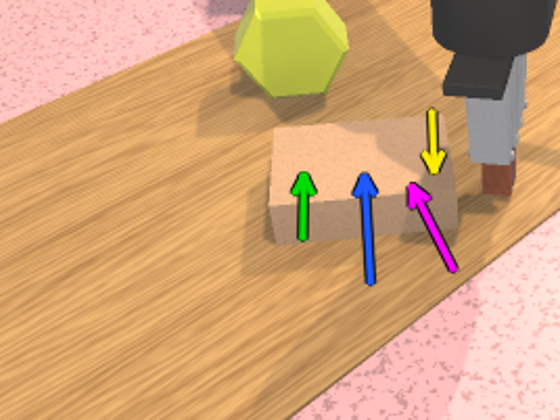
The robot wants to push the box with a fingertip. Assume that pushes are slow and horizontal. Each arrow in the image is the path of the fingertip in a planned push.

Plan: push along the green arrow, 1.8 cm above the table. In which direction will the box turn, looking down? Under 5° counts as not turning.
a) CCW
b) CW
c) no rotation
b
